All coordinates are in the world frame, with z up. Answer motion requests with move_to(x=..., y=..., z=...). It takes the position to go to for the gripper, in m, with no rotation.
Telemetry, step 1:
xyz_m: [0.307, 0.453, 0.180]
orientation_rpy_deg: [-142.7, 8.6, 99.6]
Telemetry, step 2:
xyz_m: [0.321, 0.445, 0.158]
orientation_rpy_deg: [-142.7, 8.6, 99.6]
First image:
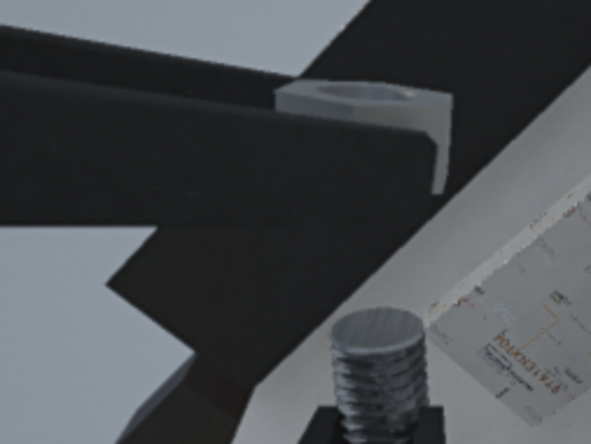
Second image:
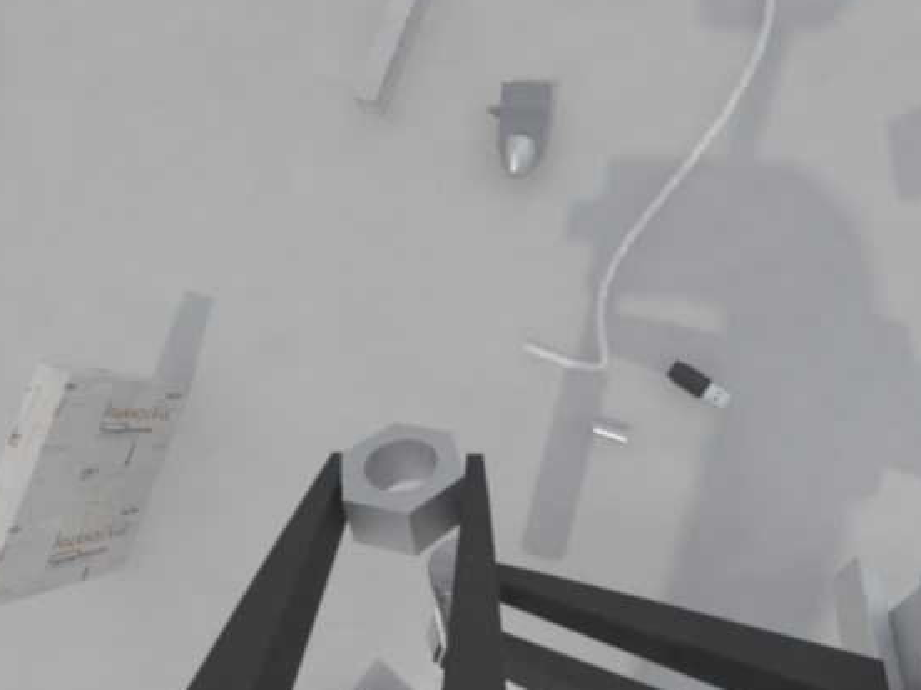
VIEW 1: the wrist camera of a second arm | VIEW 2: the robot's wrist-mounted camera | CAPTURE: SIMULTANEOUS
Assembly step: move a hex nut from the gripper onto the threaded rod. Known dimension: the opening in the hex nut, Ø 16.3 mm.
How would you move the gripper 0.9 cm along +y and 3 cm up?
move_to(x=0.321, y=0.454, z=0.188)
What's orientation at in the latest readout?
[-142.7, 8.6, 99.6]
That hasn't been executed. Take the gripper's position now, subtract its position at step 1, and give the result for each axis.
[0.014, -0.008, -0.022]
